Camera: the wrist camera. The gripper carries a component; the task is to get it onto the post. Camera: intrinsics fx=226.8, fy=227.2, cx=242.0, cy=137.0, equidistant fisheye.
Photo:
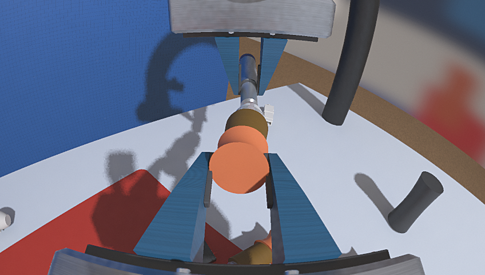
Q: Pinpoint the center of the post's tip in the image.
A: [249, 107]
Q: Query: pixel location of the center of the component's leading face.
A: [249, 114]
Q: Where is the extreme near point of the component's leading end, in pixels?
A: [249, 102]
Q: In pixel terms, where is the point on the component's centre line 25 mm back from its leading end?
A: [247, 124]
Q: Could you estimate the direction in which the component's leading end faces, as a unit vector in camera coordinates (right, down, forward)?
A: [0.09, -0.39, 0.92]
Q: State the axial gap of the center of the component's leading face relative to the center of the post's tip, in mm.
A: 15
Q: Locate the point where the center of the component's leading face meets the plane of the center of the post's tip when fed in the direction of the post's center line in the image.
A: [249, 104]
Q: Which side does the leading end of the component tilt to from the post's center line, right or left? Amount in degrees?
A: 4° right
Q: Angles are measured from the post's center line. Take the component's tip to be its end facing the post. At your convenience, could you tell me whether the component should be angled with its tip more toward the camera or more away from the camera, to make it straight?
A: Toward
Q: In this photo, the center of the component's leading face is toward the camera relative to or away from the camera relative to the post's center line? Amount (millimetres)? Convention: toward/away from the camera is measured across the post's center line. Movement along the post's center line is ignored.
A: 2 mm toward
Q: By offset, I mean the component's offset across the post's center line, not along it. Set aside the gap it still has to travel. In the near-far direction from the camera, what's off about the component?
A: It's too near the camera.
